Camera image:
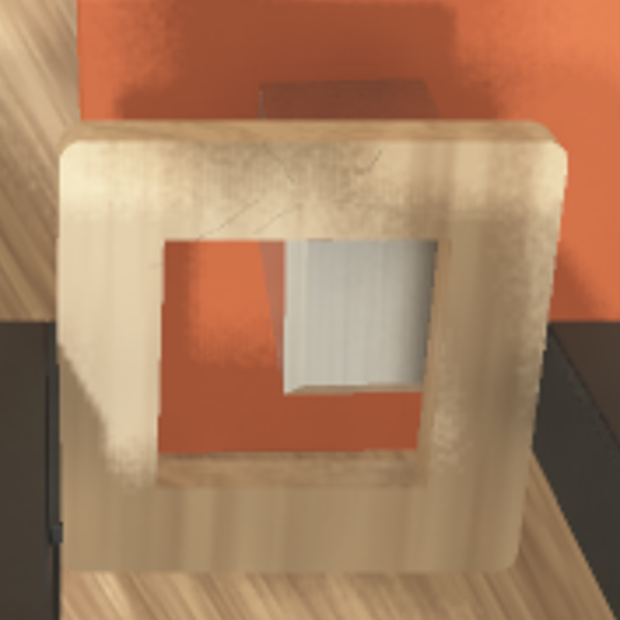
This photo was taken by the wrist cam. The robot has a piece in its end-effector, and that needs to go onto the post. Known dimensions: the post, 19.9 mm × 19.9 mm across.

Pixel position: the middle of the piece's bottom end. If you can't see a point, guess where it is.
(292, 342)

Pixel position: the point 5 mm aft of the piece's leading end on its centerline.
(298, 365)

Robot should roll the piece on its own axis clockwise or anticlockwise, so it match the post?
anticlockwise

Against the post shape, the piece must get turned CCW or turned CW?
CCW

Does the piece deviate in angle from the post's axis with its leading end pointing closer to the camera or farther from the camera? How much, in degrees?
2 deg closer

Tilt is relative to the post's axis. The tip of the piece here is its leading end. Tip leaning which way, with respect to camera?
Toward the camera.

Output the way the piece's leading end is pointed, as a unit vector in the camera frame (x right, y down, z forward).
[0.00, -0.41, 0.91]

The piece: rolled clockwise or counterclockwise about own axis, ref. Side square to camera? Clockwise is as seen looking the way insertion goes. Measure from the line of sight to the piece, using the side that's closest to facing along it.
Clockwise

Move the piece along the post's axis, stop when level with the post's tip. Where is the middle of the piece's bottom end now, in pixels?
(288, 324)

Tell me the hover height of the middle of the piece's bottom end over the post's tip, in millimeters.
4.3

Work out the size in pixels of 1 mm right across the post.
10.1

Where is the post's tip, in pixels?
(386, 313)

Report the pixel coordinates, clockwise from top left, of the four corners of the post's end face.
(307, 241), (470, 238), (462, 383), (304, 385)

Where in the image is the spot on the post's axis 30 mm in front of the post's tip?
(430, 459)

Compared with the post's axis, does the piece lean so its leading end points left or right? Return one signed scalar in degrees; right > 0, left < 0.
-2

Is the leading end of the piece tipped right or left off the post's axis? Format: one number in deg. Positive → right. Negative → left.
-2
